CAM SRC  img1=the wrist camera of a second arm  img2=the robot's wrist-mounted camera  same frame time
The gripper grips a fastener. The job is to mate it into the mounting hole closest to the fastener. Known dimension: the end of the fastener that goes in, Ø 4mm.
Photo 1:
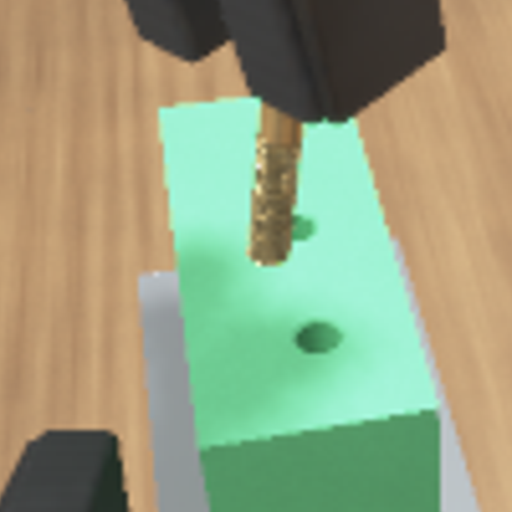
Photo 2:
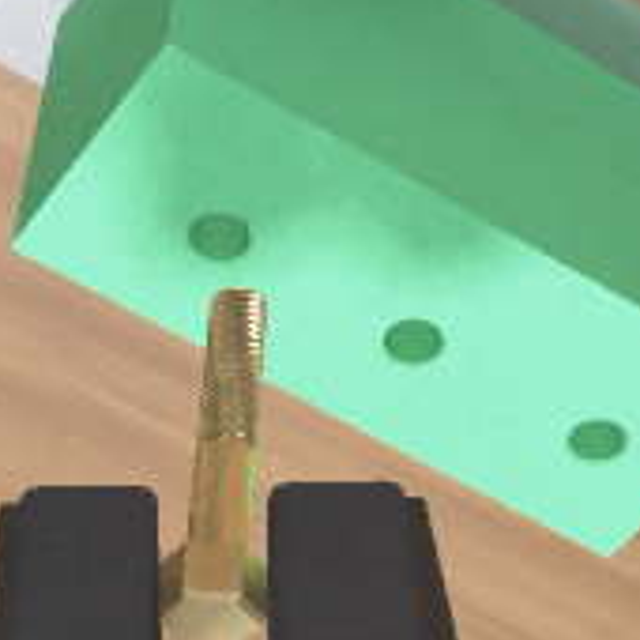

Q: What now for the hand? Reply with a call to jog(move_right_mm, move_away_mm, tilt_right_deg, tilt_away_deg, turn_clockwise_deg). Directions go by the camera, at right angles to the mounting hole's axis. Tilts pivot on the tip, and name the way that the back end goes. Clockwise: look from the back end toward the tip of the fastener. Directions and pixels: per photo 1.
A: jog(3.7, 0.2, -10, -7, 0)
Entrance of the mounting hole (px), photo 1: x=318, y=335
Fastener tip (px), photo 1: x=268, y=255
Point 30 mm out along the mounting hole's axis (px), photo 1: x=292, y=68
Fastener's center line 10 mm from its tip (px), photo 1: x=278, y=158
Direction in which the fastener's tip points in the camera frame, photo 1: [-0.17, 0.84, 0.52]
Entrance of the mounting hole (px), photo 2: x=219, y=240
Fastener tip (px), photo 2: x=239, y=303
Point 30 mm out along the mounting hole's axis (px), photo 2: x=187, y=542
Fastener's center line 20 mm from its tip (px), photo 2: x=215, y=559
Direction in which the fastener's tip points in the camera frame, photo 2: [0.06, -0.76, 0.65]
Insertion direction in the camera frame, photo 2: [0.04, -0.61, 0.80]
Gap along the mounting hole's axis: 10.6 mm
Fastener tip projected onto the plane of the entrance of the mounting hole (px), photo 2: x=248, y=206
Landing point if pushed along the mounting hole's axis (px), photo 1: x=278, y=341
